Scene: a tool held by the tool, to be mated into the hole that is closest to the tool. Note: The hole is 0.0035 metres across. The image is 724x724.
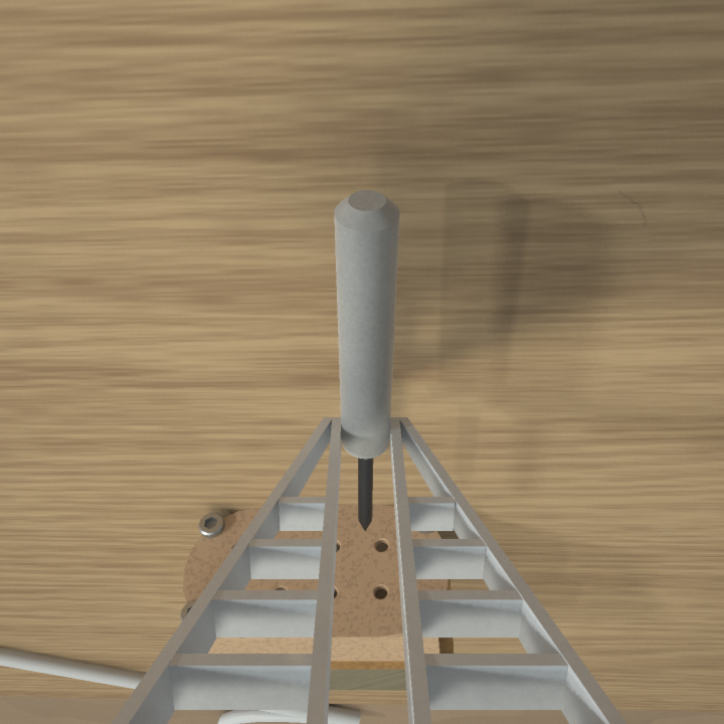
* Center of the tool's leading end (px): [365, 530]
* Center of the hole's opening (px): [380, 592]
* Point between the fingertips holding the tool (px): [365, 426]
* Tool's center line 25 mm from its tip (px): [365, 464]
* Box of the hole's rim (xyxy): [373, 585, 387, 598]
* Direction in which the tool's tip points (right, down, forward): [0.00, 0.70, 0.72]
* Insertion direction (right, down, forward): [0.11, 0.66, 0.74]
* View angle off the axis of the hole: 24°
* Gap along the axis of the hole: 24.3 mm
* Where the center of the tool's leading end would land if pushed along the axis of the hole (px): [375, 577]
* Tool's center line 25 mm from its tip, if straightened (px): [352, 469]
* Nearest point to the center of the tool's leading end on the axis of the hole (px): [371, 545]
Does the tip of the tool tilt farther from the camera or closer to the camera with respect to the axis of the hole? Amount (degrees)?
1° closer
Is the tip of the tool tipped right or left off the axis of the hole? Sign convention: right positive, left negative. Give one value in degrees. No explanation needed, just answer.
-7
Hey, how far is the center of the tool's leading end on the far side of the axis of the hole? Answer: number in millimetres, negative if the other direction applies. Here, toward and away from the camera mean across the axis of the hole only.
4.1
